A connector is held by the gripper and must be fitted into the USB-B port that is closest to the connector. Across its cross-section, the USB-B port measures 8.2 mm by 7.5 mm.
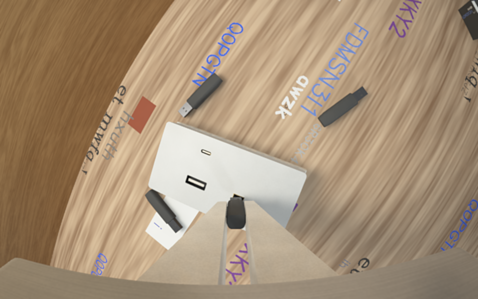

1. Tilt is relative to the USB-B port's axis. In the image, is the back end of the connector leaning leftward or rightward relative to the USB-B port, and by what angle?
Rightward, 12°
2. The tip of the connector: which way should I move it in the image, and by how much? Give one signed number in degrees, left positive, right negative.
-12°
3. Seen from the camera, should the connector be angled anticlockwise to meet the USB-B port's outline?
No
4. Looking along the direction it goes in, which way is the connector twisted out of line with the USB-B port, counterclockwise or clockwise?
It's twisted 21° counterclockwise out of line.
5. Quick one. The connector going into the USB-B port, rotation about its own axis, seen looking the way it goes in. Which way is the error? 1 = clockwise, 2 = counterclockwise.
2
